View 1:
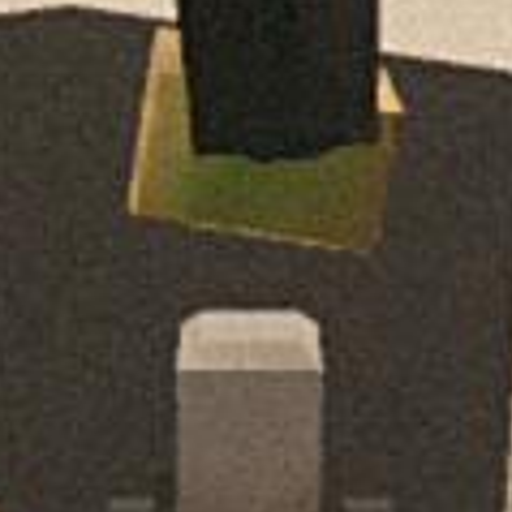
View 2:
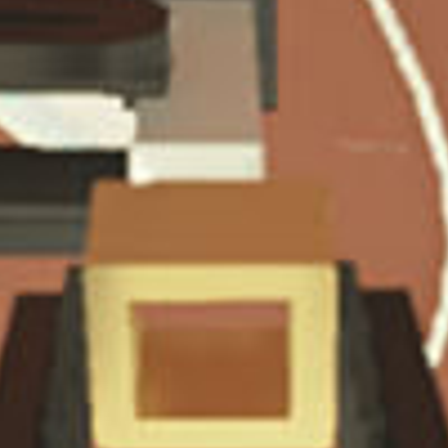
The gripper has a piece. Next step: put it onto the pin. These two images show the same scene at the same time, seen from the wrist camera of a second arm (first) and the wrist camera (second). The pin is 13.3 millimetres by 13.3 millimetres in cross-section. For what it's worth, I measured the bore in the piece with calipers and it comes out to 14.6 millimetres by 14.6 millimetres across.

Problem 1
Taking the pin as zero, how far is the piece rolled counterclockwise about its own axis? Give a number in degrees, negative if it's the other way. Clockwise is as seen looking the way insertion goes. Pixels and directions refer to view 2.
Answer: 1
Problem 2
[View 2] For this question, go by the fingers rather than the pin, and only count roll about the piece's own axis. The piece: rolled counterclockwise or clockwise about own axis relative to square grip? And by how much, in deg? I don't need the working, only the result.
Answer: 0°
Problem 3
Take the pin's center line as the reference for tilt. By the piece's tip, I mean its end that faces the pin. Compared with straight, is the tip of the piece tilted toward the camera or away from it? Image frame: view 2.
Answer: The tip is tilted 10° toward the camera.
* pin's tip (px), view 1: (249, 326)
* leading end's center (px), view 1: (249, 201)
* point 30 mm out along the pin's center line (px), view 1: (249, 7)
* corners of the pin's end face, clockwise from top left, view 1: (201, 311), (297, 311), (299, 342), (199, 342)
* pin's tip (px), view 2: (197, 213)
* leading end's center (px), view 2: (213, 270)
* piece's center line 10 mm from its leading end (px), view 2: (211, 340)
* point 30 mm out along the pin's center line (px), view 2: (195, 375)
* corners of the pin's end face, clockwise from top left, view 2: (151, 172), (242, 172), (242, 253), (152, 252)
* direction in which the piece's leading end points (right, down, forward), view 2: [0.05, -0.53, 0.85]
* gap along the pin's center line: 11.7 mm
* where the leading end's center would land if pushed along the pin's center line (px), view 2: (212, 213)
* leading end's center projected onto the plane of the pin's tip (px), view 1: (249, 321)
